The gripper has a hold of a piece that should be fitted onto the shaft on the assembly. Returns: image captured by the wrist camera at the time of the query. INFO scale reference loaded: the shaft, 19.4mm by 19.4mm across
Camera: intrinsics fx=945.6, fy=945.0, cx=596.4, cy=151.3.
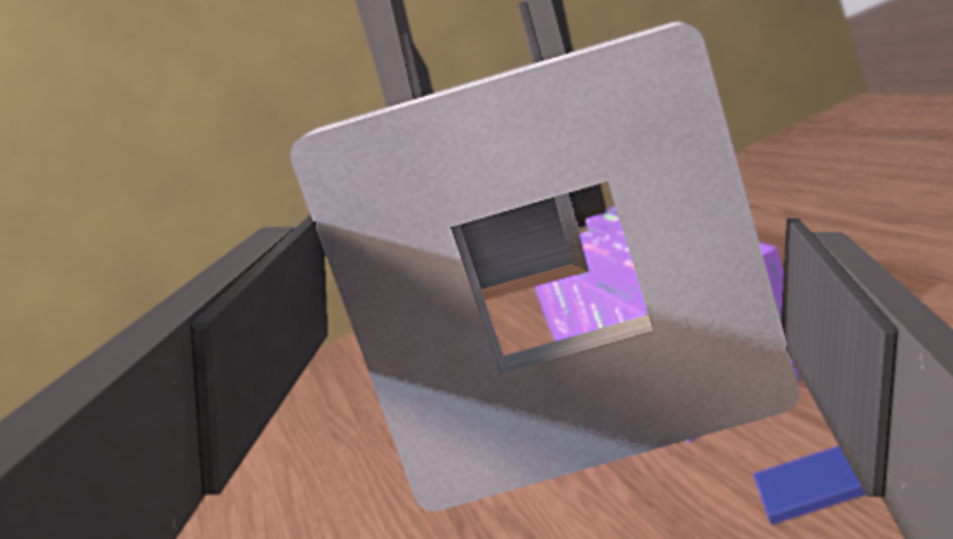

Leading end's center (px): [554, 265]
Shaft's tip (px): [501, 224]
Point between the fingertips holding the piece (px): [555, 276]
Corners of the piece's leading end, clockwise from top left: [298, 134], [692, 16], [793, 387], [428, 491]
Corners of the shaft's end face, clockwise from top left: [430, 184], [542, 153], [572, 264], [461, 294]
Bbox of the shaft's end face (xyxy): [430, 153, 572, 294]
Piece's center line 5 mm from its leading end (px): [553, 277]
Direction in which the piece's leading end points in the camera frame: [-0.02, -0.19, 0.98]
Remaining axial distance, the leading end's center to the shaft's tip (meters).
Hard to tell when looking along the axis: about 0.0000 to 0.0120 m. A look from the side would help.
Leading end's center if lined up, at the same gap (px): [499, 229]
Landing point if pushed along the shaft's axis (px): [553, 258]
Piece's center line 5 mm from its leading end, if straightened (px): [554, 271]
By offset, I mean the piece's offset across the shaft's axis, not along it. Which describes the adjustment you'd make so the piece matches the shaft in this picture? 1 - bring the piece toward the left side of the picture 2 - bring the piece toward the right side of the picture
1
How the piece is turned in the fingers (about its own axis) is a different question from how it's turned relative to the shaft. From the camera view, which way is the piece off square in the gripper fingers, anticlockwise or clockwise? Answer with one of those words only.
anticlockwise
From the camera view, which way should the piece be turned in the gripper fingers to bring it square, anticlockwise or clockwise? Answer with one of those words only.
clockwise
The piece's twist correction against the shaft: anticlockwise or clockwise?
The twist correction is clockwise.
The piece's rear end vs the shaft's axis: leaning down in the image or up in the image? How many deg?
8° down
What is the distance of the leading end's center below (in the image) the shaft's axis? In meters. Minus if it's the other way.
0.0047
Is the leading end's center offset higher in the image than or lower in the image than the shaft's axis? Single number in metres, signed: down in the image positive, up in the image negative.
0.0047
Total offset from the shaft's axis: 0.0084 m
